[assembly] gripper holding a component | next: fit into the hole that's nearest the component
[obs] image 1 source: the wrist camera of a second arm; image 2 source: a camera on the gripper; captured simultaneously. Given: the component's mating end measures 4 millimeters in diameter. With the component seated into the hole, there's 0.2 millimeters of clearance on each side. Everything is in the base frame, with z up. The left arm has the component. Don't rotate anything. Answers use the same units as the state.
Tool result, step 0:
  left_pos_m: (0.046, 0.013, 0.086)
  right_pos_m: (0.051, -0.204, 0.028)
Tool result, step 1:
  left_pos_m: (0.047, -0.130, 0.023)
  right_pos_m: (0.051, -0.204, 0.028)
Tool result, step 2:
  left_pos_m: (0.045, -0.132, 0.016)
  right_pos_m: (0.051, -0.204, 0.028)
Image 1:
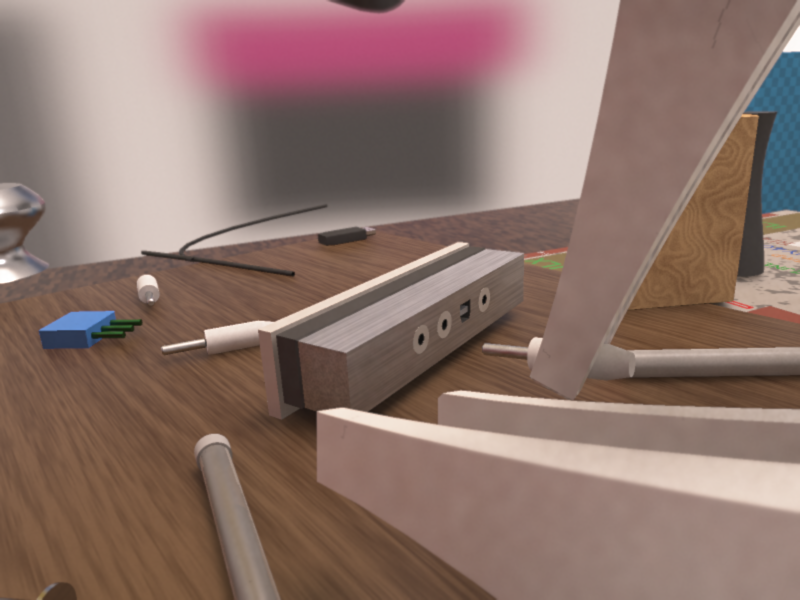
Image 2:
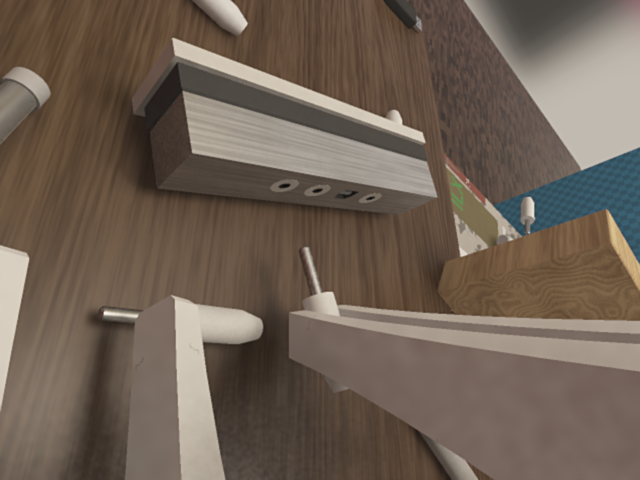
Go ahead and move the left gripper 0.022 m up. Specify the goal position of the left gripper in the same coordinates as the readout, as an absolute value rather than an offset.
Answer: (0.045, -0.132, 0.038)
